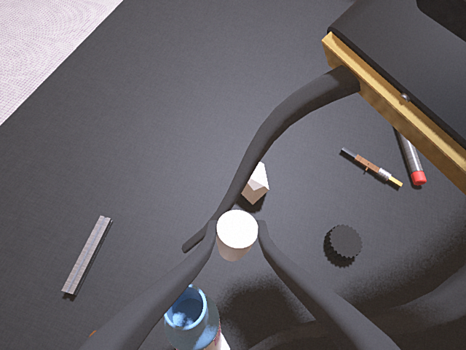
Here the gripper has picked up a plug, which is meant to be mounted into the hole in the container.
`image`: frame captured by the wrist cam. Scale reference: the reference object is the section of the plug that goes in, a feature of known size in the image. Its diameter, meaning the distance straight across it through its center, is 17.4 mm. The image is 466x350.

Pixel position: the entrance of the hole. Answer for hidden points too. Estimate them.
[184, 305]

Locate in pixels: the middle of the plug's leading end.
[231, 248]

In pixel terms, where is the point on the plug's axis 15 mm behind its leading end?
[235, 235]

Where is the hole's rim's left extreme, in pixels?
[166, 309]

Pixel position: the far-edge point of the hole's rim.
[182, 287]

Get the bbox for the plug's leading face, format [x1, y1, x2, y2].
[218, 235, 244, 261]

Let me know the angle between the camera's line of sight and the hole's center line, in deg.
15

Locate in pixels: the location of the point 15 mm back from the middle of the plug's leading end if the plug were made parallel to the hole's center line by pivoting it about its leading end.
[232, 235]

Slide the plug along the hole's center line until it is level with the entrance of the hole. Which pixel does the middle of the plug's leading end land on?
[231, 256]

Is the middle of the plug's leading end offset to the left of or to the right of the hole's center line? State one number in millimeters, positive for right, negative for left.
27.3

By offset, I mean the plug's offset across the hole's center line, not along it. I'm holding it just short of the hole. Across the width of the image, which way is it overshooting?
To the right.

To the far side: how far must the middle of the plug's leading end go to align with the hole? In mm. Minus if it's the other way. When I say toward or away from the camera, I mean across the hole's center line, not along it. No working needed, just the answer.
-19.6

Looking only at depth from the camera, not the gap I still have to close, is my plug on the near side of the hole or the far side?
It's on the far side.

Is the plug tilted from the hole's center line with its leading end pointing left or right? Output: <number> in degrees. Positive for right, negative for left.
-6

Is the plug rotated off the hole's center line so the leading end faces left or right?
Left
